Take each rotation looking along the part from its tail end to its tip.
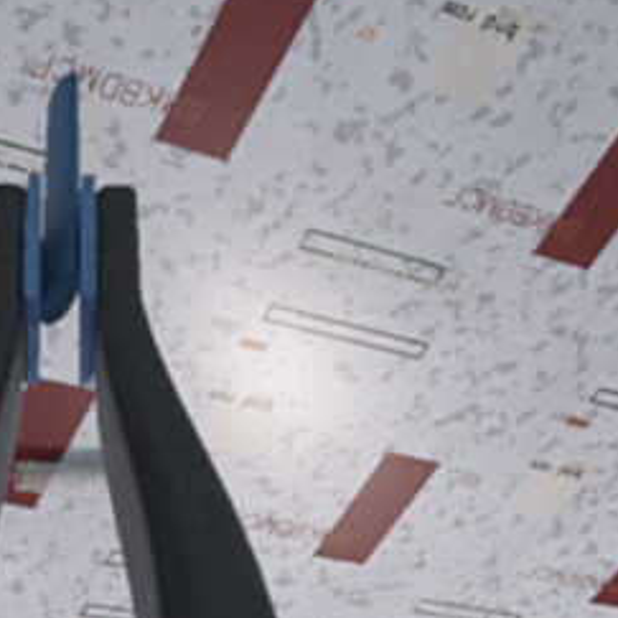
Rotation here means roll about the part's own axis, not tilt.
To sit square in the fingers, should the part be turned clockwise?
no
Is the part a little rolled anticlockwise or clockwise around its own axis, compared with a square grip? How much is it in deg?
24° clockwise
